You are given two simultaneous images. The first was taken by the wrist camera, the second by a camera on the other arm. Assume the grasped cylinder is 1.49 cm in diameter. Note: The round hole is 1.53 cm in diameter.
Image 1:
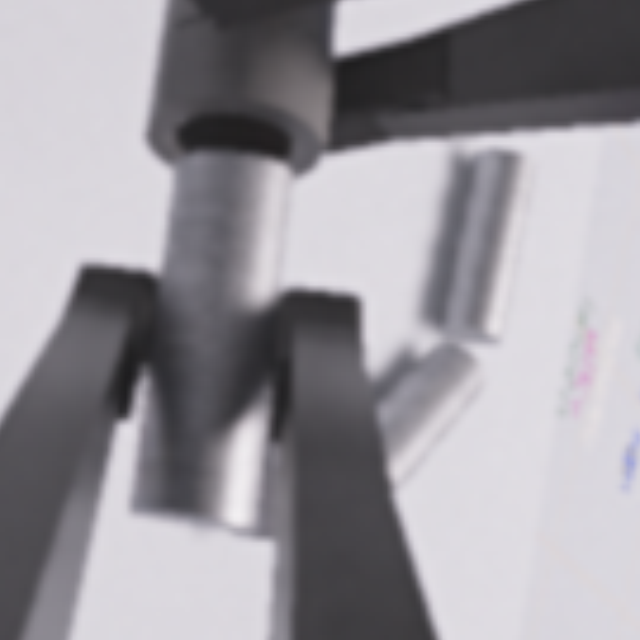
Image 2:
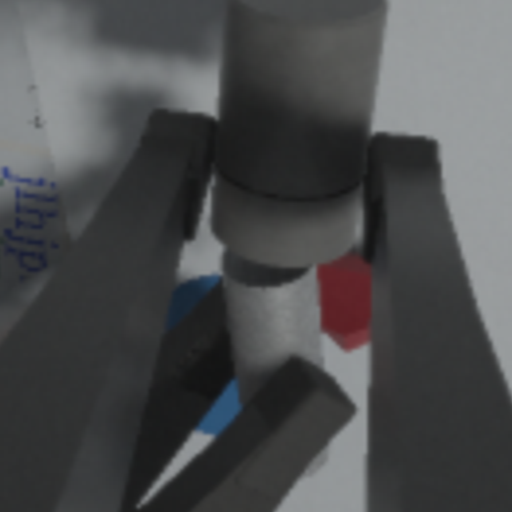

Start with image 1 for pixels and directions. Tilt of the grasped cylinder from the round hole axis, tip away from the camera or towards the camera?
Towards
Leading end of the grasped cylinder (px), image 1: (233,173)
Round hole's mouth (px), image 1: (233,145)
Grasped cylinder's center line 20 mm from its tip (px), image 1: (213,330)
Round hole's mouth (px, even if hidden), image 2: (283,225)
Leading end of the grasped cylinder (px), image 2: (267,257)
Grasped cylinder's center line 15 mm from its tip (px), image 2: (275,329)
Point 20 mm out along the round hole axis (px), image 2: (272,327)
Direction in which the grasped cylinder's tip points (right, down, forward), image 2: [-0.13, -0.83, -0.54]
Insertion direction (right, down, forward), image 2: [0.04, -0.87, -0.49]
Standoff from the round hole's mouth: 5.3 mm
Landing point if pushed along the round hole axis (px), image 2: (270,229)
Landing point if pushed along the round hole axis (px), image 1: (237,136)
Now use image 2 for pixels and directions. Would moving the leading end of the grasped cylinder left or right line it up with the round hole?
Right
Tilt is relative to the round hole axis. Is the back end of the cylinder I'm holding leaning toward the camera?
No.
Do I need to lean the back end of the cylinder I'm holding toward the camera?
Yes.
